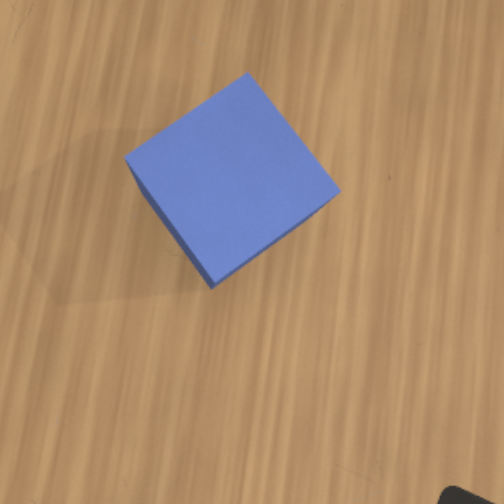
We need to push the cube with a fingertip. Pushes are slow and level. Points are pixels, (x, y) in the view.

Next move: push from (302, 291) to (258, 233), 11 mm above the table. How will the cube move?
It slides along with almost no turn.
